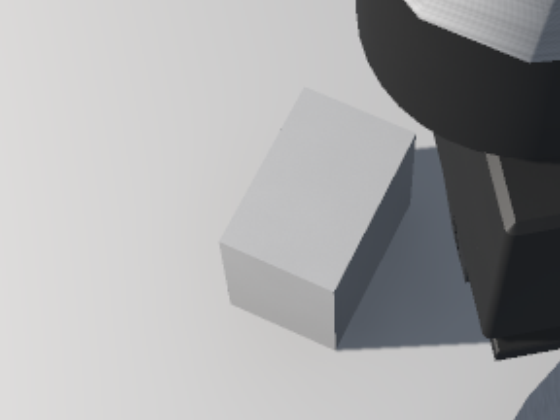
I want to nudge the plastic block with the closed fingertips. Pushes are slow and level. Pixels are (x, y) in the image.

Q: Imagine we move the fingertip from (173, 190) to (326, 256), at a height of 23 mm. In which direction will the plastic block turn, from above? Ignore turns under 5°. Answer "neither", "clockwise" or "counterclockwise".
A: counterclockwise
